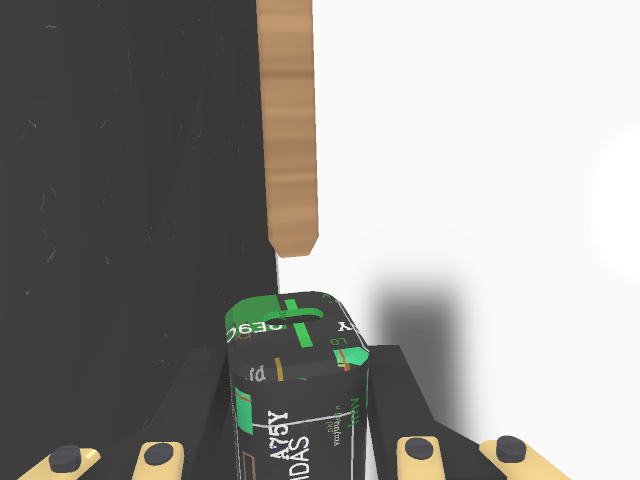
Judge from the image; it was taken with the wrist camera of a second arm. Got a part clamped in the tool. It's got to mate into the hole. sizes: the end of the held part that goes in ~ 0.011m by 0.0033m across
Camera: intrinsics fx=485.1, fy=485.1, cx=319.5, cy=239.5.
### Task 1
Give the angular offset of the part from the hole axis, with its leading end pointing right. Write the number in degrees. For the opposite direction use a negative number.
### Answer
1

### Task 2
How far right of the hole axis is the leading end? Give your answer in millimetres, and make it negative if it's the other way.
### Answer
1

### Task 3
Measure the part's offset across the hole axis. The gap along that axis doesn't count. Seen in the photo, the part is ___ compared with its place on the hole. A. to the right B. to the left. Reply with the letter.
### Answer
A

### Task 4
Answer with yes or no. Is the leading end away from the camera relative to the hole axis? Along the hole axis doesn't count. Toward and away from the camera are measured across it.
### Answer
No

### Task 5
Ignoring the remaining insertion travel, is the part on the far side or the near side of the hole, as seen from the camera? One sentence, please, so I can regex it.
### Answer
It is on the near side.

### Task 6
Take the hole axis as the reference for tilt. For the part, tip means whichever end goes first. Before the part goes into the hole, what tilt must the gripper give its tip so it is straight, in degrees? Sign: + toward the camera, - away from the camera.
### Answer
-6°

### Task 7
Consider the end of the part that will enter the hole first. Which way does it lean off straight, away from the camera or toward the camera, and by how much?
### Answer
Toward the camera, 6°

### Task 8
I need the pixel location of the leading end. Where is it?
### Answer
[294, 255]

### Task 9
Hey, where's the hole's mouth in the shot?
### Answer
[293, 316]

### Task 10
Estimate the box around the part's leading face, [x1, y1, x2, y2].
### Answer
[279, 253, 309, 257]

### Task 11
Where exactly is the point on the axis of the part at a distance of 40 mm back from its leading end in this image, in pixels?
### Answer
[286, 60]

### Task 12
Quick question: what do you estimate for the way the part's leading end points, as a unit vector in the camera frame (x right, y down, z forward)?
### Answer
[0.03, 0.97, 0.23]

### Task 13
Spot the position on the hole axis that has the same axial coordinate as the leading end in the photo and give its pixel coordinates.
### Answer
[291, 248]

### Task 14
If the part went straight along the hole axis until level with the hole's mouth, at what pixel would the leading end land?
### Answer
[296, 325]

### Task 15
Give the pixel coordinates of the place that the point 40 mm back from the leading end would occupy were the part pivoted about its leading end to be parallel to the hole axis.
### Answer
[289, 58]
